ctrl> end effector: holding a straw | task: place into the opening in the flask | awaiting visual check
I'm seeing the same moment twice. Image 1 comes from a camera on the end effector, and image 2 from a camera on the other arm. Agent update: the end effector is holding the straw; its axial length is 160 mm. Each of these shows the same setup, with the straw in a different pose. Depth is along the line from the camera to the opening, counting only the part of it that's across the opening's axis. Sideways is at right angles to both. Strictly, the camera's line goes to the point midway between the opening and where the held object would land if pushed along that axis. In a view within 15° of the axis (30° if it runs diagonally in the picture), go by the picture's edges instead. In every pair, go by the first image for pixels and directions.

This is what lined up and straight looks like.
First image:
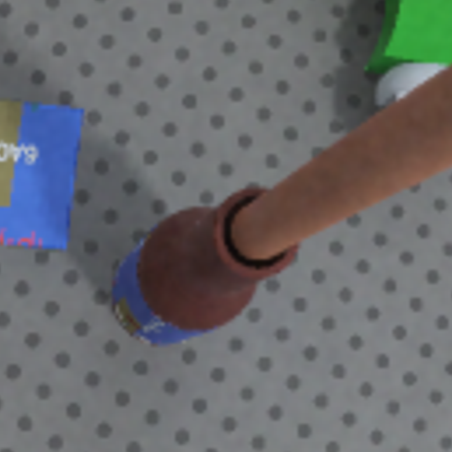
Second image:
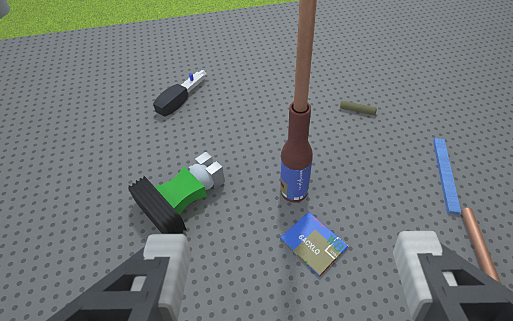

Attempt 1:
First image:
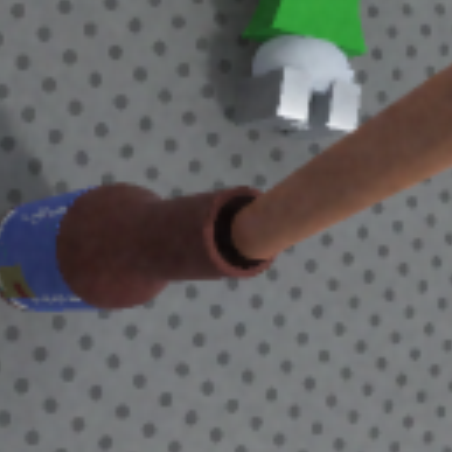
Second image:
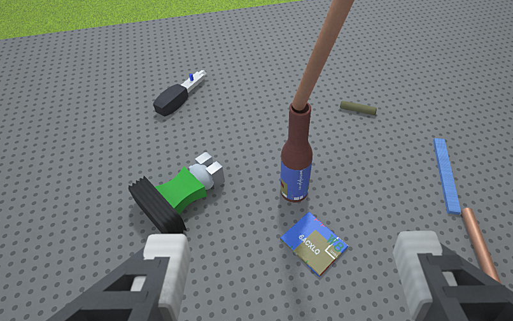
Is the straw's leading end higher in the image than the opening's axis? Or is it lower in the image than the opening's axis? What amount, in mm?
0 mm
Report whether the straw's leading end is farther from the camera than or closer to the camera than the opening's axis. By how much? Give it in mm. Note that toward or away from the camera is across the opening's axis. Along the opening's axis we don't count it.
farther, 2 mm
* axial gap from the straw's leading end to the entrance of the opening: 1 mm

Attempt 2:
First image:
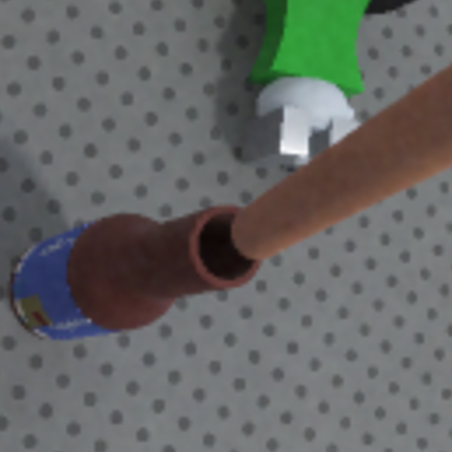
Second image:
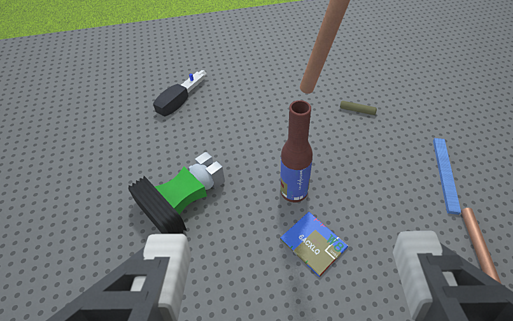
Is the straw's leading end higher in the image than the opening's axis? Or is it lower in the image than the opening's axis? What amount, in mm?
higher, 1 mm
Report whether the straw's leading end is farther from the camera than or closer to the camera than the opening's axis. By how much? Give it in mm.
closer, 4 mm
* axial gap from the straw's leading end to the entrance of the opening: 19 mm

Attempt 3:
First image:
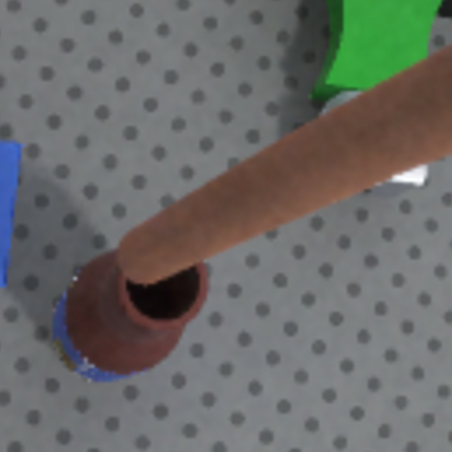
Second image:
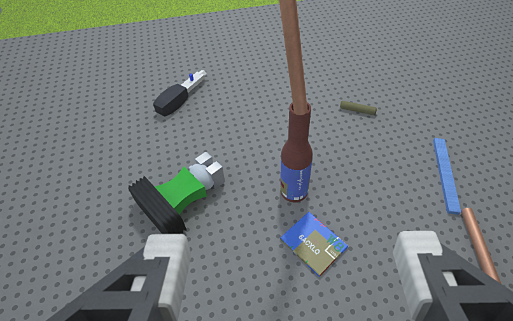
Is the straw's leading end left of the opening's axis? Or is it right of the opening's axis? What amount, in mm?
left, 3 mm
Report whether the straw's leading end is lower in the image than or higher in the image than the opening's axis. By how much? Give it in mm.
higher, 4 mm
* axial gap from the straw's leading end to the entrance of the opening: 2 mm

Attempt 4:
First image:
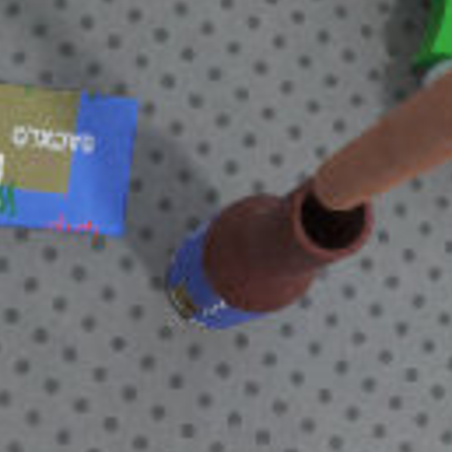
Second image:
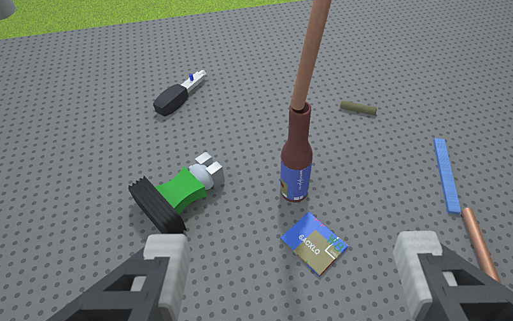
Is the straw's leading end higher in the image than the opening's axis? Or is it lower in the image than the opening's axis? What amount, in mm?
higher, 4 mm
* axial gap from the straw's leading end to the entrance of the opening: 5 mm

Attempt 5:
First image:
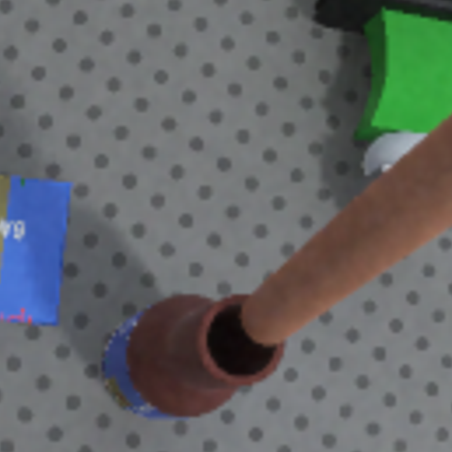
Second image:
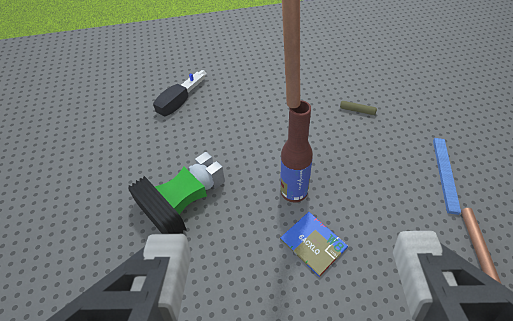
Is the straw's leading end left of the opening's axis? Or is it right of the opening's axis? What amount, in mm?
right, 3 mm
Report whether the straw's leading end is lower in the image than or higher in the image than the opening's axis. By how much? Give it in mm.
higher, 3 mm
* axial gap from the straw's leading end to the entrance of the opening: 4 mm
